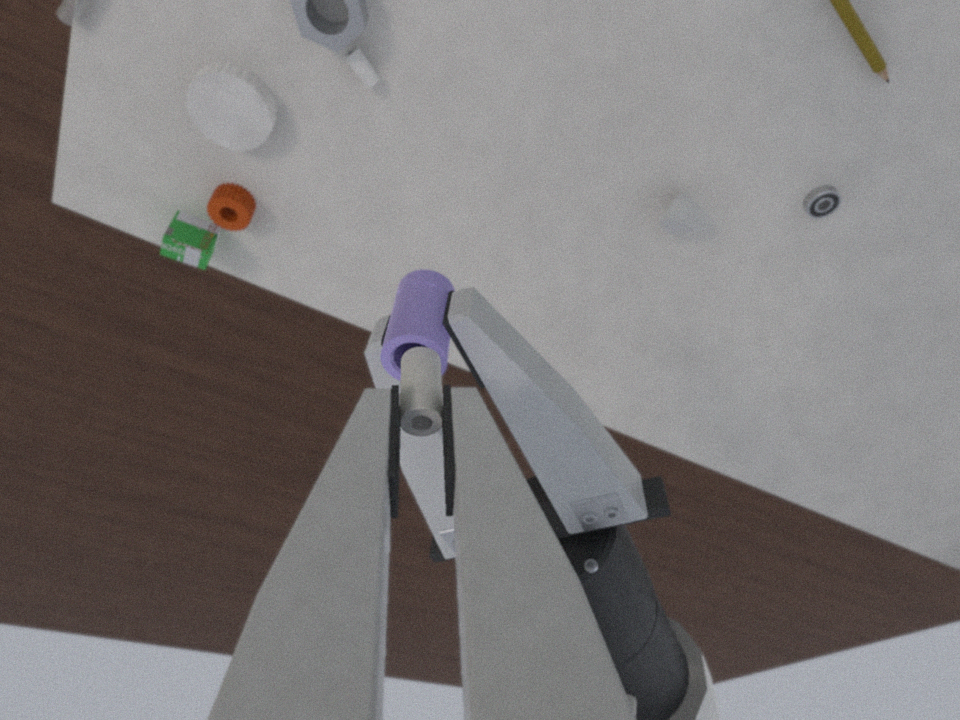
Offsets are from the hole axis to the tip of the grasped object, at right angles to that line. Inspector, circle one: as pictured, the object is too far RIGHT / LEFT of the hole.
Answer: Right

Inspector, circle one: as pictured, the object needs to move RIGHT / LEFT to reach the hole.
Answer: Left

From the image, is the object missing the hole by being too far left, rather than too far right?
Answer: No

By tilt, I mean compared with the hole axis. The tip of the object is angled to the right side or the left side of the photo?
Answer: It is angled to the left side.

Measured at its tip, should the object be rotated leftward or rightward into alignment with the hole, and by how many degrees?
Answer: Rightward, 7.0°

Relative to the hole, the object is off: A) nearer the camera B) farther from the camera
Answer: A

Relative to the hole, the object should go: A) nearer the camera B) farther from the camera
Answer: B

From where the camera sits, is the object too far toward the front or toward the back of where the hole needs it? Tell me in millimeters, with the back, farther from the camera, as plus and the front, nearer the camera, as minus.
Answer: -0.8 mm
